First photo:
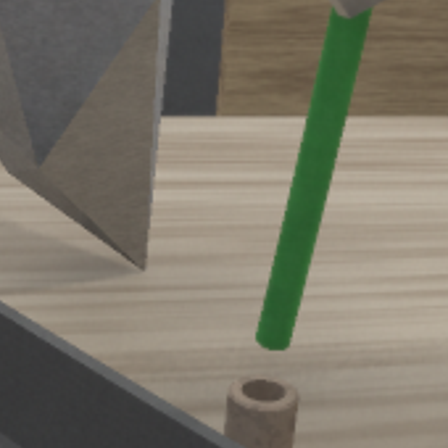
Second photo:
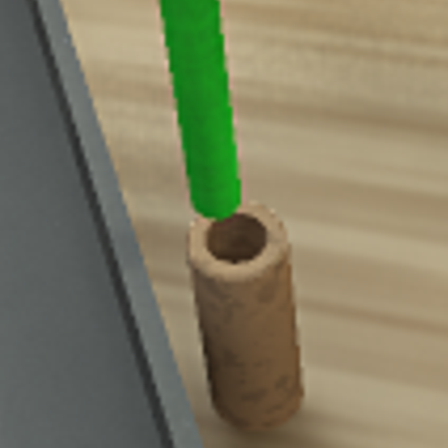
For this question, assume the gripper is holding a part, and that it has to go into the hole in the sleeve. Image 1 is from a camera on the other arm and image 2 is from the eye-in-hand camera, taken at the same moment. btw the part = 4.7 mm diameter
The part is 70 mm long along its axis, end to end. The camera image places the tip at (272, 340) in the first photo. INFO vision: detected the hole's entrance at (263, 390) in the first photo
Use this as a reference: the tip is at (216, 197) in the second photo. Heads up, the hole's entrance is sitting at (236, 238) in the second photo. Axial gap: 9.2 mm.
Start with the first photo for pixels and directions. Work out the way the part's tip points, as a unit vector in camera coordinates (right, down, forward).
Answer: [-0.16, 0.87, 0.46]
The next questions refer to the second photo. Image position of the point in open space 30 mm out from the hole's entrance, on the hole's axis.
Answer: (206, 19)
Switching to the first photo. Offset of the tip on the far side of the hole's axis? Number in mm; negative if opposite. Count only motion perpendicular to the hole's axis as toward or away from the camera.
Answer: -2.6
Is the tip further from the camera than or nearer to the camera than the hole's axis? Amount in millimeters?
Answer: 2.6 mm nearer
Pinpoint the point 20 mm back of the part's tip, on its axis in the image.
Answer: (304, 211)
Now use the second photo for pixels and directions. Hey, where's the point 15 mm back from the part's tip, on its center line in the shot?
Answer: (203, 110)
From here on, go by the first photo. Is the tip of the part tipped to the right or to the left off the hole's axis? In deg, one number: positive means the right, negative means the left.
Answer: -6
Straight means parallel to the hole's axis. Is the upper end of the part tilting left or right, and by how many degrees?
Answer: Right, 6 degrees
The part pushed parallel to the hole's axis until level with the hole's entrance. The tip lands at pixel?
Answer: (266, 400)
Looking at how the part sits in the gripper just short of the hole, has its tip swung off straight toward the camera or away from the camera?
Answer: Its tip has swung 7° away from the camera.
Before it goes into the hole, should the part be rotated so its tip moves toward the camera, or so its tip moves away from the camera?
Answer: It should be rotated so its tip moves toward the camera.
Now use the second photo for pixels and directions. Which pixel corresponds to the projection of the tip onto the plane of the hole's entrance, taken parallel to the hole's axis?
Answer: (224, 258)
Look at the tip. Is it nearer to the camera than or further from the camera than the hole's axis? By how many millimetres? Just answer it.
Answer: 2.3 mm nearer
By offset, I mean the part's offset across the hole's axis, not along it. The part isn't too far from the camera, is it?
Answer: No, it isn't.
